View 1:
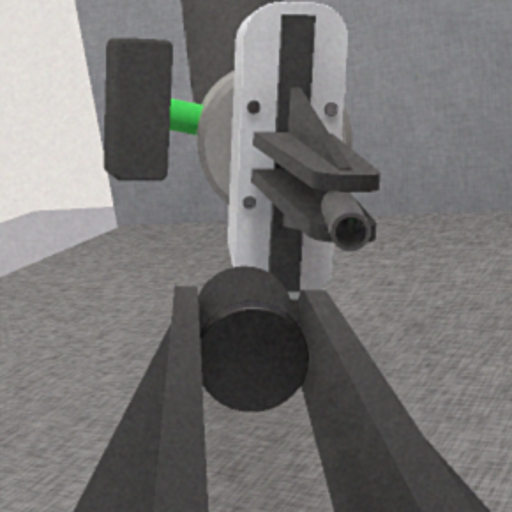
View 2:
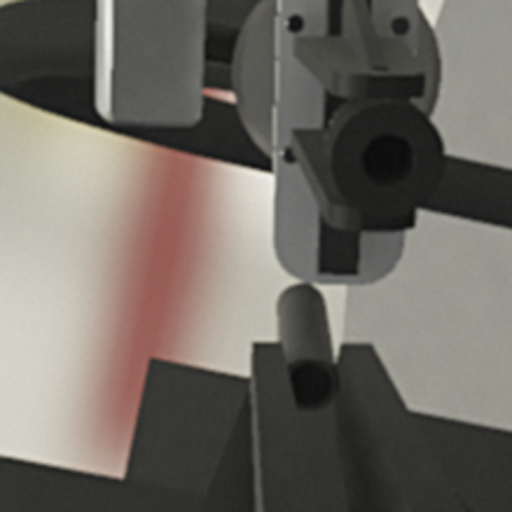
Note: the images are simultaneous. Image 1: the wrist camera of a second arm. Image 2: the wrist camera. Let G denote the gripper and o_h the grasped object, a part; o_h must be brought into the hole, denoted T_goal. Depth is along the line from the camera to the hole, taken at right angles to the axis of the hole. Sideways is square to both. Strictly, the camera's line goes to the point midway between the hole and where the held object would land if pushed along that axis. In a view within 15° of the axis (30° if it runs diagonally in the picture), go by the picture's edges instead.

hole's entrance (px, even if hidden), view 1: [243, 312]
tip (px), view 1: [350, 232]
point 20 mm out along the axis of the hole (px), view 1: [237, 281]
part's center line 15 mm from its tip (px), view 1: [344, 217]
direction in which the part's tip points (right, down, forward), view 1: [-0.10, 0.23, -0.97]
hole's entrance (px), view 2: [388, 160]
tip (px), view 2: [301, 306]
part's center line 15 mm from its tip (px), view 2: [305, 342]
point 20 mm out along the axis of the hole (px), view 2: [399, 181]
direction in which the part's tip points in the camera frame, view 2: [0.01, -0.37, 0.93]
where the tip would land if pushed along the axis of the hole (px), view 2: [300, 287]
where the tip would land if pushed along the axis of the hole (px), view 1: [362, 247]

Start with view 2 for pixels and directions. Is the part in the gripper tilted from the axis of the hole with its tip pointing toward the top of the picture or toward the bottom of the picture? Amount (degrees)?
5° up

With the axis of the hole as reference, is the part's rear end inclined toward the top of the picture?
no

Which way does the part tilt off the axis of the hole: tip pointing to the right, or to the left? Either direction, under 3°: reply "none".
none

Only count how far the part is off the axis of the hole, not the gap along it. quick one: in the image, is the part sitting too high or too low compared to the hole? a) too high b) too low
b

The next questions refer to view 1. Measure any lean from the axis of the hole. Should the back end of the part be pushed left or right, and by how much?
Left, 4°

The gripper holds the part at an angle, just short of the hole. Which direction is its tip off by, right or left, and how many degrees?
Left, 4 degrees
